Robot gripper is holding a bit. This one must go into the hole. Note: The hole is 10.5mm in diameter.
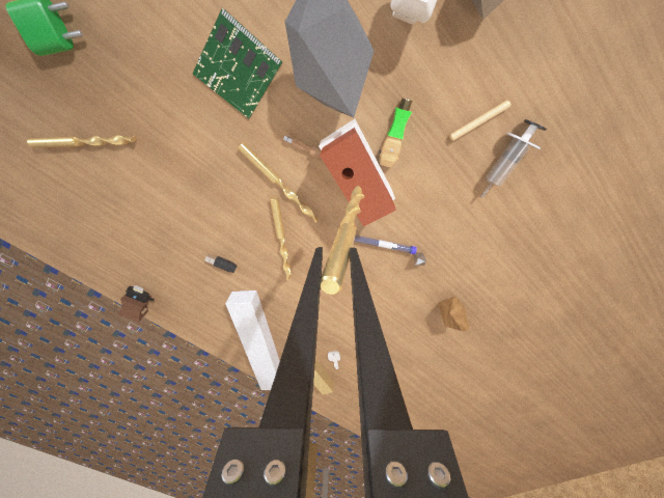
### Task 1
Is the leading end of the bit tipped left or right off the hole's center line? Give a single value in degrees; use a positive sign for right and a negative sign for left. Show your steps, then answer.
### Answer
Leading end at (359, 191)
50 mm back along its center line: (350, 220)
If it were straight, that would be at (362, 221)
The difference has a component of 11.6 px left
At about 1.67 px/mm, that's 11.6 / 1.67 = 6.9 mm
Its rear end leans asin(6.9 / 50) = 8° that way, so its leading end points right
So: +8
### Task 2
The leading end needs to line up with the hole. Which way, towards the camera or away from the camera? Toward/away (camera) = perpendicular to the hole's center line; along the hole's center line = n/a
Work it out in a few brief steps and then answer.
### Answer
Leading end at (359, 191), hole at (347, 173)
Gap along the axis ≈ 40.0 mm
Pushed straight in, it lands at (357, 175)
Its miss has a component of 2.7 px away from the camera
Scale that way ≈ 1.13 px/mm
Offset = 2.7 / 1.13 = 2.4 mm
So: towards
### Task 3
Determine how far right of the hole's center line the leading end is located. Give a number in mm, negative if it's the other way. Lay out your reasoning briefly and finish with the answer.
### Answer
Leading end at (359, 191), hole at (347, 173)
Gap along the axis ≈ 40.0 mm
Pushed straight in, it lands at (357, 175)
Its miss has a component of 9.9 px right
Scale that way ≈ 1.15 px/mm
Offset = 9.9 / 1.15 = 8.6 mm
So: +8.6
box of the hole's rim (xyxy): [341, 167, 353, 179]
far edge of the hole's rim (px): (348, 179)
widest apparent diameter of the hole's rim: 12 px
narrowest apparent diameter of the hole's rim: 12 px
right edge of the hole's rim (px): (353, 173)
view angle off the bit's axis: 21 degrees
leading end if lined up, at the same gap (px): (347, 189)
